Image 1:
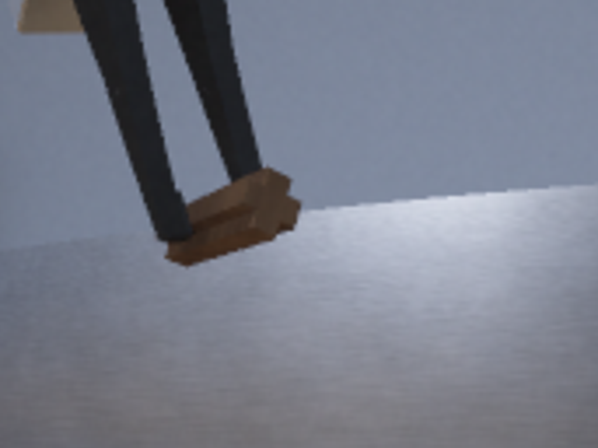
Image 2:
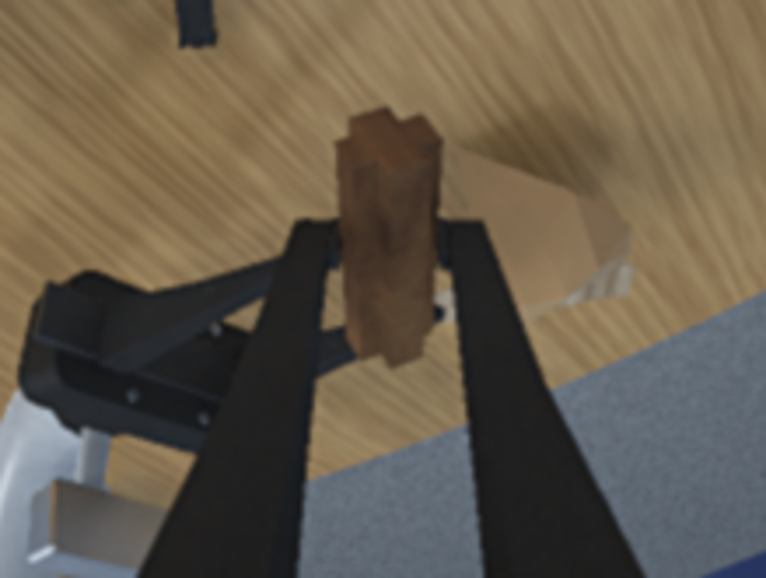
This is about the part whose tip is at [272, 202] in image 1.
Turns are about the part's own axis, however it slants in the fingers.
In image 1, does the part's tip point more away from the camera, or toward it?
toward

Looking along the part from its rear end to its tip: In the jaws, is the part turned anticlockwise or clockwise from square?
anticlockwise

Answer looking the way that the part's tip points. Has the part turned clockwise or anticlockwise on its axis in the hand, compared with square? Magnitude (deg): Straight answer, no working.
26° anticlockwise

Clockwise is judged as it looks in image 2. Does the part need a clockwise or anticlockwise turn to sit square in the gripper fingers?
clockwise
